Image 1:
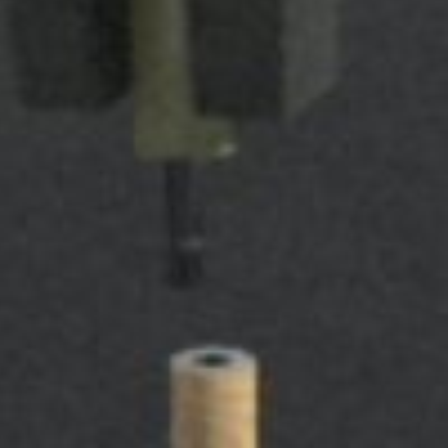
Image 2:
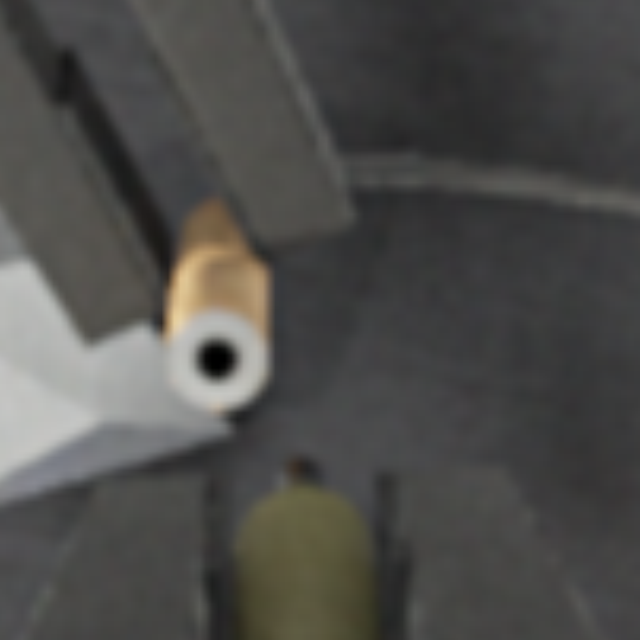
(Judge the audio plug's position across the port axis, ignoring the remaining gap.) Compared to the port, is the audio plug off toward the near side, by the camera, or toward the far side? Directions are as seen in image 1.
Toward the far side, 10 mm.
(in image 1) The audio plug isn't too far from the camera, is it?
Yes, it is.
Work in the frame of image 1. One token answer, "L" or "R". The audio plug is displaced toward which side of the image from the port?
L
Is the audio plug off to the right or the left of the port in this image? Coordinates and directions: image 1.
The left
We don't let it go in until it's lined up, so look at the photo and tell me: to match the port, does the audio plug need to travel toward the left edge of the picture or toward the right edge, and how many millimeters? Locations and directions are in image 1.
Toward the right edge, 3 mm
